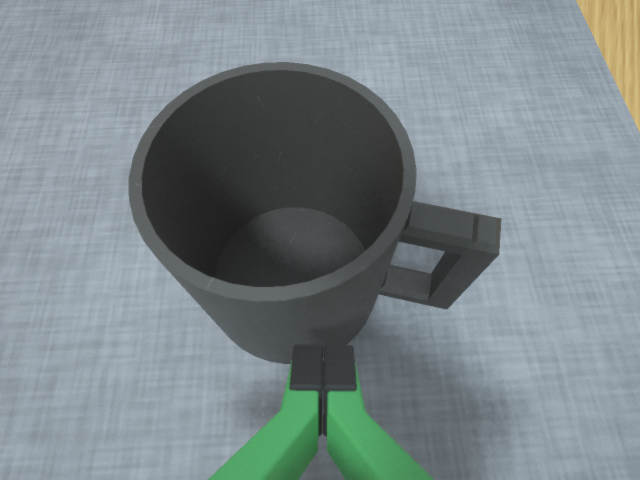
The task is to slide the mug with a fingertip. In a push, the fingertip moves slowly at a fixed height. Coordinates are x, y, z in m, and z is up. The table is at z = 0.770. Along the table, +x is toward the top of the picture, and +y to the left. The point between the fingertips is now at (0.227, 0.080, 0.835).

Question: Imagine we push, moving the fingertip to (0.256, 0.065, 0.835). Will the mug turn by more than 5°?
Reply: Yes.

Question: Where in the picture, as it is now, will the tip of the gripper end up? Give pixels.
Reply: (370, 270)

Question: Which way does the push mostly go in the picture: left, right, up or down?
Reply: up

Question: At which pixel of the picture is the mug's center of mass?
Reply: (302, 246)

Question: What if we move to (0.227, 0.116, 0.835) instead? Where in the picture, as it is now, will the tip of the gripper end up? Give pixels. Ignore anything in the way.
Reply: (192, 369)

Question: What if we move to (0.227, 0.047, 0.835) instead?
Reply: (444, 368)

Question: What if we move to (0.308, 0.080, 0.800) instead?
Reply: (321, 188)
